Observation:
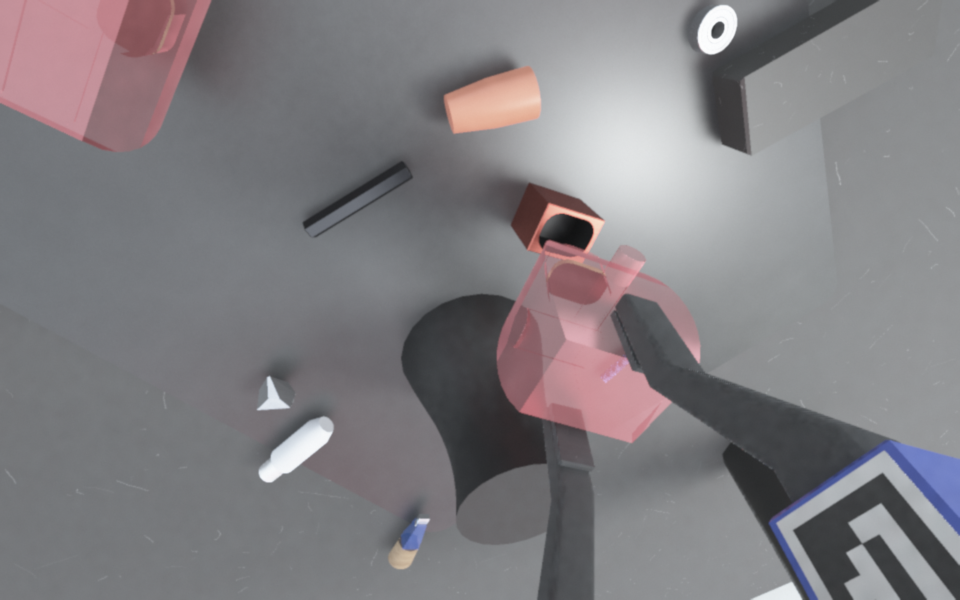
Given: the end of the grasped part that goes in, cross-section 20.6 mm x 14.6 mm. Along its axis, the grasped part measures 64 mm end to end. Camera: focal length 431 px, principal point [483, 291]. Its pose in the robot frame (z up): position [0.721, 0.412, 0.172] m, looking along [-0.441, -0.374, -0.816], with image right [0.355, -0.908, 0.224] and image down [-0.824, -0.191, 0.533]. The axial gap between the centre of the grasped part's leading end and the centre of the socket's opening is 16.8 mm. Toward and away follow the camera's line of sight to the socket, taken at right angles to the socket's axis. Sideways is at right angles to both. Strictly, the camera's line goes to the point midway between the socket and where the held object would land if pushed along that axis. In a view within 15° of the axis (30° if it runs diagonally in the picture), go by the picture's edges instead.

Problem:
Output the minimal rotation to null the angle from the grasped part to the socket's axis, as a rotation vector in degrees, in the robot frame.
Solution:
[14, 8, 0]
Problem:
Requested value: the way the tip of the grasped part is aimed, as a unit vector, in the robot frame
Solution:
[0.14, -0.23, -0.96]
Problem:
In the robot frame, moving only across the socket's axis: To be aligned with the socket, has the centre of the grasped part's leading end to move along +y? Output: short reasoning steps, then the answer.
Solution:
Move right ≈ 5.3 mm, along [0.88, -0.48, 0.00]
Move farther from the camera ≈ 0.2 mm, along [-0.48, -0.88, 0.00]
y: 5.3 × -0.48 + 0.2 × -0.88 = -2.7 mm
So: no
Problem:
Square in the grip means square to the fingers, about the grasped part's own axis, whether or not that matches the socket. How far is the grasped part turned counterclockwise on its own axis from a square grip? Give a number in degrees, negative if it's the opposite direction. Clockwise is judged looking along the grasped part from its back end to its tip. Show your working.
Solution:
Across its tip, its midline runs from [548, 255] to [595, 272]
Square in the fingers, that would run from [548, 256] to [595, 272]
So it's rolled about 0°
So: 0
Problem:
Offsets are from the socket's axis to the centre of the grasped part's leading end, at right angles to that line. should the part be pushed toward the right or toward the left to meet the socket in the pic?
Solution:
toward the right
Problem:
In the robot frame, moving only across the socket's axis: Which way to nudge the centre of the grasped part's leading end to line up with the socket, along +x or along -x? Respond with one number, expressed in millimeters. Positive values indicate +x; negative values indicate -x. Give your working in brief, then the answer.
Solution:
Move right ≈ 5.3 mm, along [0.88, -0.48, 0.00]
Move farther from the camera ≈ 0.2 mm, along [-0.48, -0.88, 0.00]
x: 5.3 × 0.88 + 0.2 × -0.48 = 4.6 mm
So: 4.6
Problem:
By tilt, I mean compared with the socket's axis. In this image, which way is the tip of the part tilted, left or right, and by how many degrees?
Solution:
Right, 14 degrees
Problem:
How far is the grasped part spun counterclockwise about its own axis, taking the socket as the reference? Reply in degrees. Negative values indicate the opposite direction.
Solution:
2
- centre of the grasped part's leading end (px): [572, 264]
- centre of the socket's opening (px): [566, 235]
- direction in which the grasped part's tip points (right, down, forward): [0.05, -0.58, 0.81]
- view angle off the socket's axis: 35°
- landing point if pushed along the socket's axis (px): [556, 244]
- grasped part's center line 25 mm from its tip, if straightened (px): [602, 300]
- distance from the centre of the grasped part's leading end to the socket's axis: 5.3 mm
